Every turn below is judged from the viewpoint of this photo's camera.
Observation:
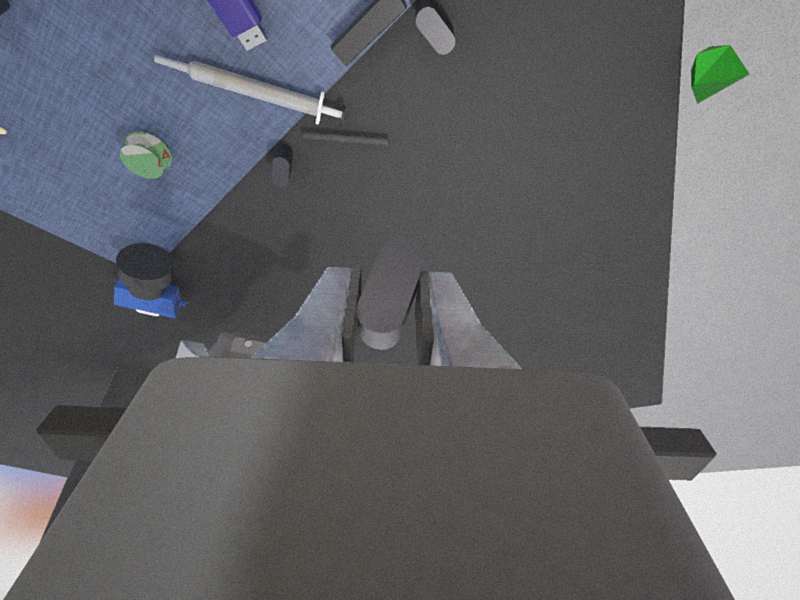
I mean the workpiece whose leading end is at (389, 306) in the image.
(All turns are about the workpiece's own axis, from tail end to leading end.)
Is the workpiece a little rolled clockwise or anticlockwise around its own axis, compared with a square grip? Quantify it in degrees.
Clockwise, 17°
